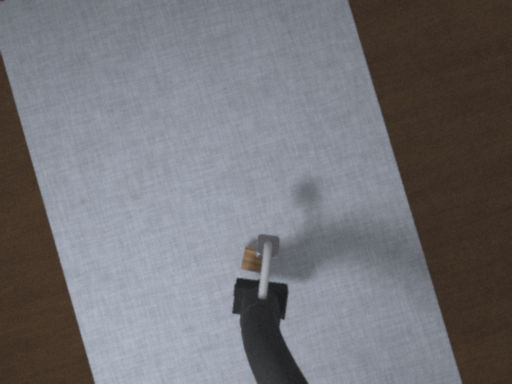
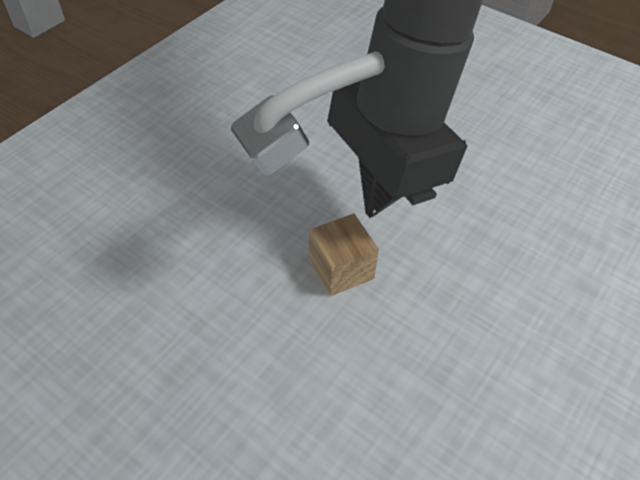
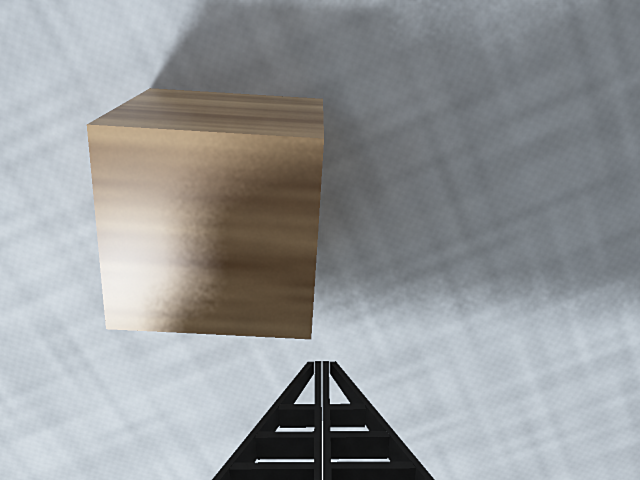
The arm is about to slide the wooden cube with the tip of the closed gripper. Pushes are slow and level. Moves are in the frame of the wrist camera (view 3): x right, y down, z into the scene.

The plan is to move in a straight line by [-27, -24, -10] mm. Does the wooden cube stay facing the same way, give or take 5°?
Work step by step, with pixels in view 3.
The push goes from [321, 367] to [198, 265].
In view 3, it goes mostly left.
The center of mass is at [224, 203]. Projected to the push's height, it's at [219, 212].
The push's line passes below the center of mass.
Pushing left, below the center of mass, turns it clockwise.
Answer: No.
